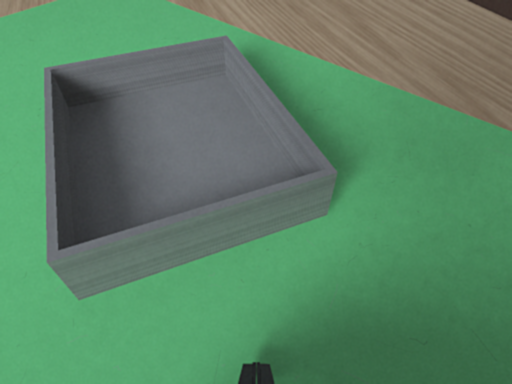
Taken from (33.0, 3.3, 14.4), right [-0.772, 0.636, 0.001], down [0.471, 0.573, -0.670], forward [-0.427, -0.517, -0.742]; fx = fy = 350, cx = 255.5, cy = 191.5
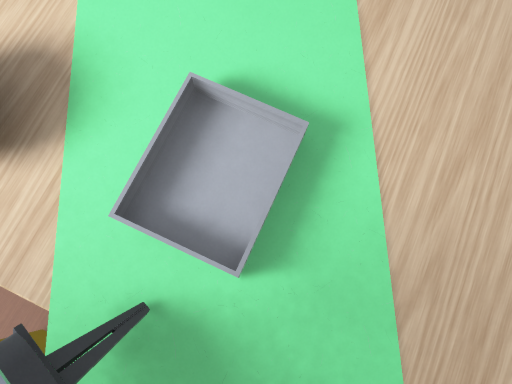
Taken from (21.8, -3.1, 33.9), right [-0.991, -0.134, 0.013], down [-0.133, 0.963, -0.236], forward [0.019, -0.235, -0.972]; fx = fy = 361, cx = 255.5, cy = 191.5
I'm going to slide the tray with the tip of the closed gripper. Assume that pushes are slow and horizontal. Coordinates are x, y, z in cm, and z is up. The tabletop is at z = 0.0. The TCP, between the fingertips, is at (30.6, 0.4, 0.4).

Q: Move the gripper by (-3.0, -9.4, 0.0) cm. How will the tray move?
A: It slides along with almost no turn.

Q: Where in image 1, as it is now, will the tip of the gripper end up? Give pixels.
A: (189, 188)

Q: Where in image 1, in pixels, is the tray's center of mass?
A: (173, 142)
